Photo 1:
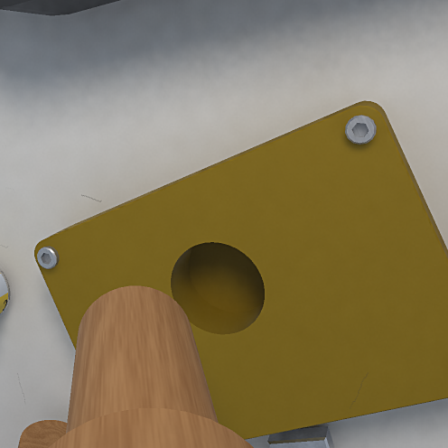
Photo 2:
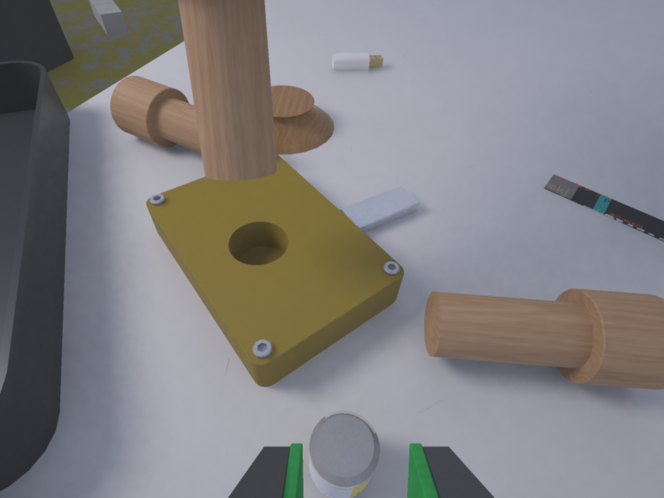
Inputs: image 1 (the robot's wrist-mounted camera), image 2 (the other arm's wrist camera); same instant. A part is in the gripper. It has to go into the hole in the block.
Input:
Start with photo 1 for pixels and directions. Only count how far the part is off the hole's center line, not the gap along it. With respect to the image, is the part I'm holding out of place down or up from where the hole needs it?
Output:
up

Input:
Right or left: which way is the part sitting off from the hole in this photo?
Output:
left

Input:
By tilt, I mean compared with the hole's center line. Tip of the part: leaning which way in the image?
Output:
Left

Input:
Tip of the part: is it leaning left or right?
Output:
Left.
